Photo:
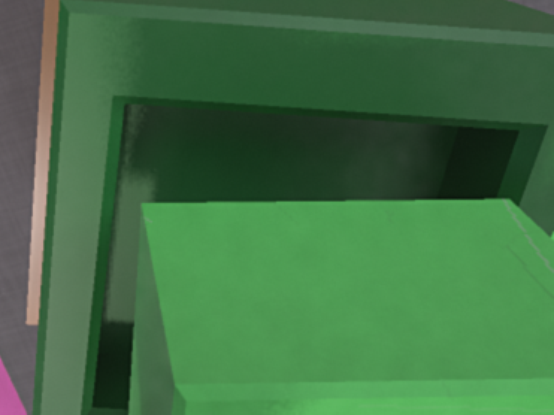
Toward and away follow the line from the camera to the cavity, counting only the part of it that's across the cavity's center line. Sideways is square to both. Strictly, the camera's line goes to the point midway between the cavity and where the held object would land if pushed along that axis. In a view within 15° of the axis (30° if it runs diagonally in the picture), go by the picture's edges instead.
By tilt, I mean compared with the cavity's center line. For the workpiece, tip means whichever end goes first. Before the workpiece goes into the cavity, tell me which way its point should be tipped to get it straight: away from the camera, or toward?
Away

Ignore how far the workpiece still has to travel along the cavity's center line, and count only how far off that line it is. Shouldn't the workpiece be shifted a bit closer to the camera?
Yes

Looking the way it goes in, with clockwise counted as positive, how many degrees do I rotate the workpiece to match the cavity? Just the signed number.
+4

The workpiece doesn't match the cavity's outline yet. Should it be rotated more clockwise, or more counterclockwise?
It should be rotated more clockwise.

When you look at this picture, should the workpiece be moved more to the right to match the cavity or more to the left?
right

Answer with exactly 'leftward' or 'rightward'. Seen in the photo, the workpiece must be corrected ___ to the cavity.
rightward
